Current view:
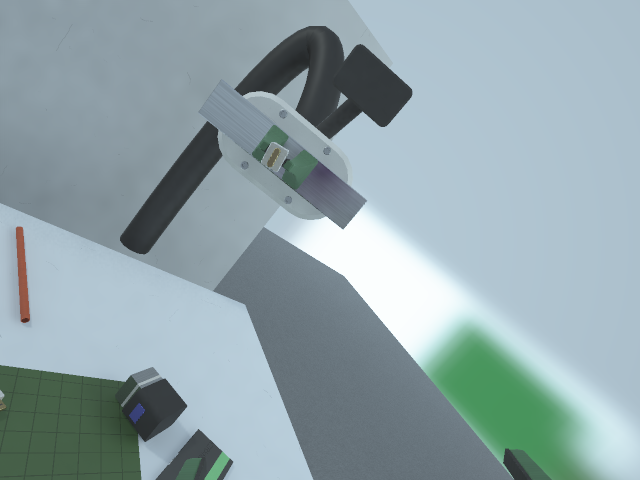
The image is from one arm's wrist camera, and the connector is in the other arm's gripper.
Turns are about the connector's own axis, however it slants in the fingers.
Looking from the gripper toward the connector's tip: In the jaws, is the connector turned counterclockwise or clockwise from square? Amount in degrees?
clockwise, 9 degrees
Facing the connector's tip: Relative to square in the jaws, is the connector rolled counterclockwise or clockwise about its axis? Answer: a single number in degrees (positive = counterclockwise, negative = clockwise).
9
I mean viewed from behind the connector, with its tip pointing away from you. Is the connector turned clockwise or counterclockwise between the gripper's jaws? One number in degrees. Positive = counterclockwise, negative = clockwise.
-9
